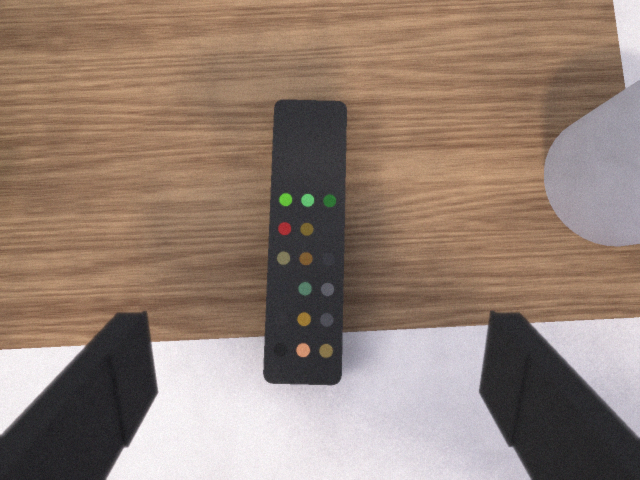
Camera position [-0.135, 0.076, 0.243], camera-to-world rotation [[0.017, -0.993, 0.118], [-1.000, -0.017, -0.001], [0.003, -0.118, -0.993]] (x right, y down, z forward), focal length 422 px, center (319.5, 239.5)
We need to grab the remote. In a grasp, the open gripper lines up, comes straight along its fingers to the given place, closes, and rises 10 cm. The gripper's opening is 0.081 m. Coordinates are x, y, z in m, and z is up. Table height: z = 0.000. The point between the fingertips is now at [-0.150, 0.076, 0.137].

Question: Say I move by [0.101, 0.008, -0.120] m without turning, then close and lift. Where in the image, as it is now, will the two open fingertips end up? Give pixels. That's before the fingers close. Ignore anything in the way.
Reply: [234, 135] and [380, 135]

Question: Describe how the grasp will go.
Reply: It's held firmly, and lifts cleanly.
